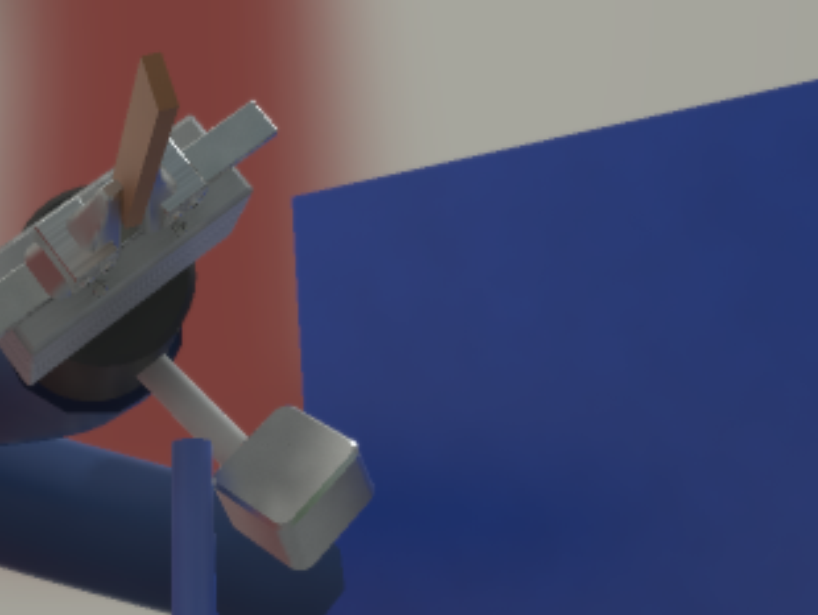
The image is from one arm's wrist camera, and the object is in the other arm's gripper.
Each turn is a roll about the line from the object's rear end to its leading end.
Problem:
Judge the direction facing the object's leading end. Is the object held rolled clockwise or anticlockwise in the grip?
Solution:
clockwise
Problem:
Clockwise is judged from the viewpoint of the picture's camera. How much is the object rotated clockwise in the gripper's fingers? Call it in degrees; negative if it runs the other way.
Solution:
21.2
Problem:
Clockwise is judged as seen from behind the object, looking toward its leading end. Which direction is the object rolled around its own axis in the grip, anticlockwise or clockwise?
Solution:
anticlockwise
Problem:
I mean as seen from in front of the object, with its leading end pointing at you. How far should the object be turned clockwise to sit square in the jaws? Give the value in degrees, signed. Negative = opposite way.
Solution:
-21.2
